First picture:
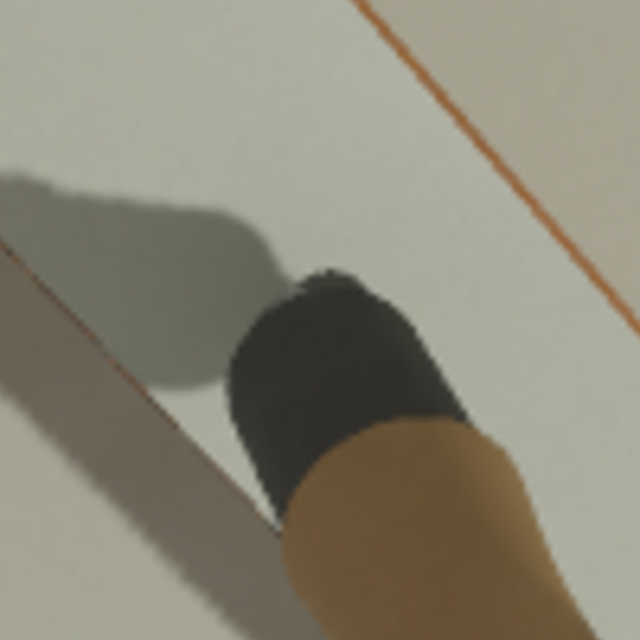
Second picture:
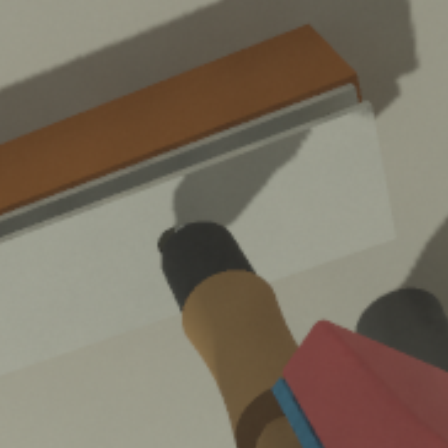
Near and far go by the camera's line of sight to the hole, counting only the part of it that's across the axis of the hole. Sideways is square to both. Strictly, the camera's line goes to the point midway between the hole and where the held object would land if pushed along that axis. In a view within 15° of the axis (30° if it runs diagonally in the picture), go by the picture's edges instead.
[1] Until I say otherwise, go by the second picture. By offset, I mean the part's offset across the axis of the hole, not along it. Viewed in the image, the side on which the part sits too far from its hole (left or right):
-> Right
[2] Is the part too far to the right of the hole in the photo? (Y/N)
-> Y
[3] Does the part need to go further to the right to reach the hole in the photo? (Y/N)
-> N
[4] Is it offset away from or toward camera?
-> Toward
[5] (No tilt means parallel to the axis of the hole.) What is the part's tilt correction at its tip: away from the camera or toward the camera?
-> The tip needs 4° toward the camera.
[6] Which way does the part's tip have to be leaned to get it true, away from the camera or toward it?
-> Toward
